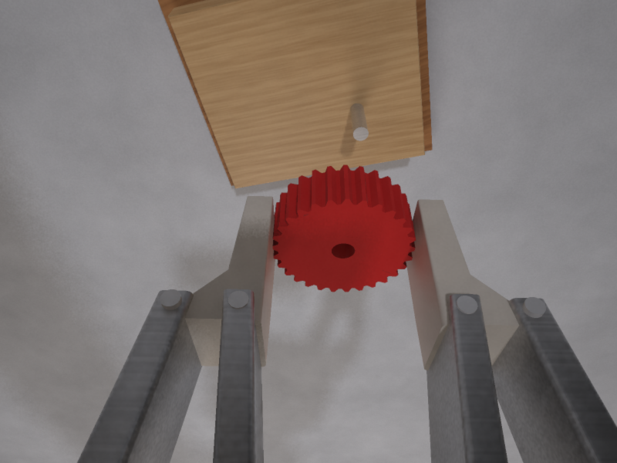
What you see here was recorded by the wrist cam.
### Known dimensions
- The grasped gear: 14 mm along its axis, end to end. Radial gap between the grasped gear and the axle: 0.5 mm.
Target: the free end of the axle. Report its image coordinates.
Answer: (360, 134)
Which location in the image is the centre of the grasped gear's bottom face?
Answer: (341, 217)
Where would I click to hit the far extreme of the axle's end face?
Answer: (361, 140)
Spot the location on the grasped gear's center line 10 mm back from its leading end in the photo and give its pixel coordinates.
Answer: (342, 241)
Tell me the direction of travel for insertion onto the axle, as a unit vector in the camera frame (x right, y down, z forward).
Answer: [0.00, -0.66, 0.75]
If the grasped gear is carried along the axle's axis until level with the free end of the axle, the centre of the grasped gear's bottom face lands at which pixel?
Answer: (335, 140)
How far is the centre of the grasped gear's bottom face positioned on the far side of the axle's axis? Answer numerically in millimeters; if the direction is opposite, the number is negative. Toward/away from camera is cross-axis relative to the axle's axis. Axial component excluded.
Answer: +1.3
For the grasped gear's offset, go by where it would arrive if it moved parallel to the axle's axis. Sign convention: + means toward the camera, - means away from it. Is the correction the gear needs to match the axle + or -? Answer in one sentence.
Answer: The correction is +.
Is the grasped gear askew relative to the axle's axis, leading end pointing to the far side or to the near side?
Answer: Near side
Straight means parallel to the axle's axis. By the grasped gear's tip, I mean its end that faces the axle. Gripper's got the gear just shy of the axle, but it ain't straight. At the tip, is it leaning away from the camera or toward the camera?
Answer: Toward
